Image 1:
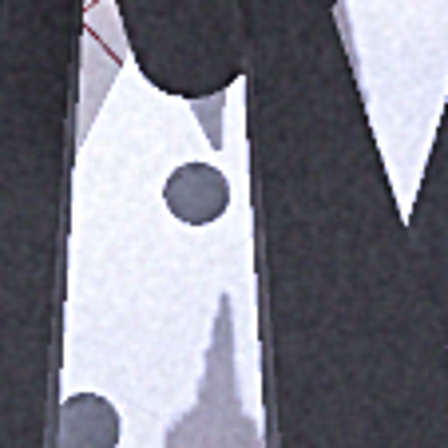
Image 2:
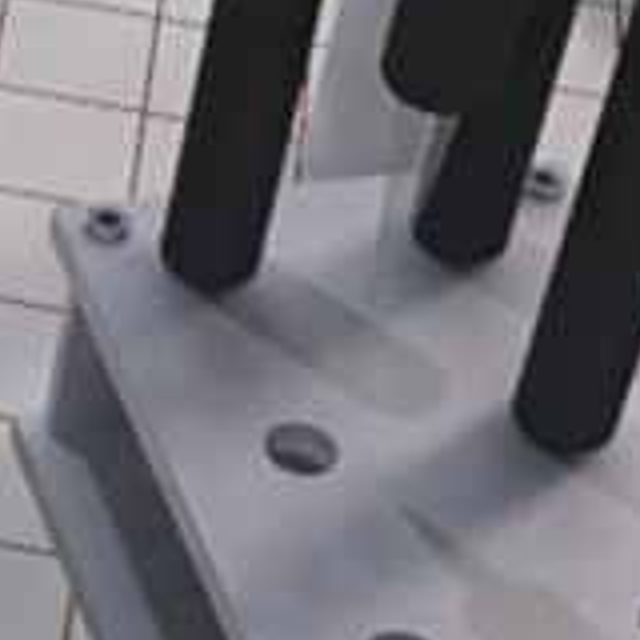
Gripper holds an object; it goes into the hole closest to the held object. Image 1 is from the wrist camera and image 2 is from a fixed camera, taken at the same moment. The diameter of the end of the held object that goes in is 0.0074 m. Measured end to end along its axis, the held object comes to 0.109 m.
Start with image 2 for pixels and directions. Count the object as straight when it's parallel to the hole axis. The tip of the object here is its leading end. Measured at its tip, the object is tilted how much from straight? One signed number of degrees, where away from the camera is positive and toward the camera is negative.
+7°
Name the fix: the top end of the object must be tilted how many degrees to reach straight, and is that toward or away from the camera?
7 degrees away from the camera
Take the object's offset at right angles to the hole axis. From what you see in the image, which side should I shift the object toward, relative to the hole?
The left
